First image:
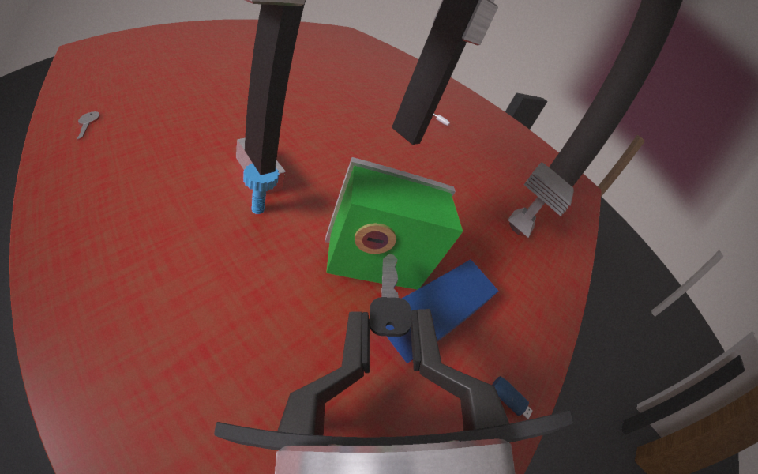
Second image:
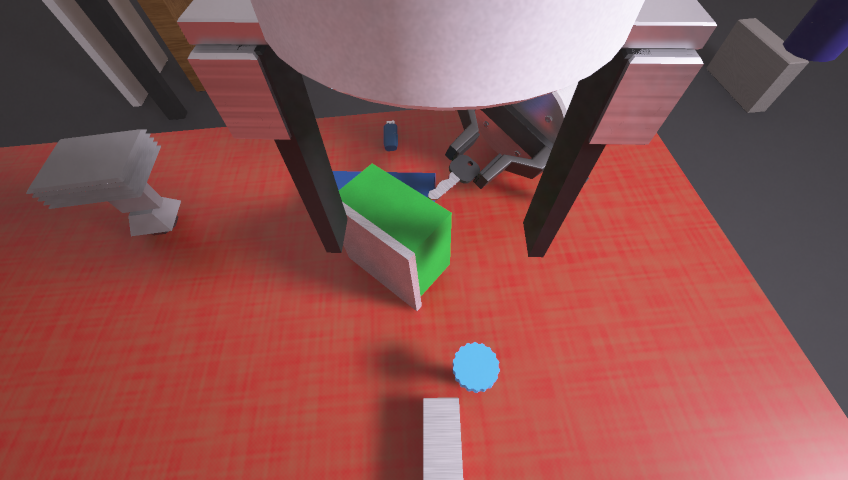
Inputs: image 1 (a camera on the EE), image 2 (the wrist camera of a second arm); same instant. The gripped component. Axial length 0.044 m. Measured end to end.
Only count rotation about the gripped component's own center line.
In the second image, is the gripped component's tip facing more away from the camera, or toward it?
Toward
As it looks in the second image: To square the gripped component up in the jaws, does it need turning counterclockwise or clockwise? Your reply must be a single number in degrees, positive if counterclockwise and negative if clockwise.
-5
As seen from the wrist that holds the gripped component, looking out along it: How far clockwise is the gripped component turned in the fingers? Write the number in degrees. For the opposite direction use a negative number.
5
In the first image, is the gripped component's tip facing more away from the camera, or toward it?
Away
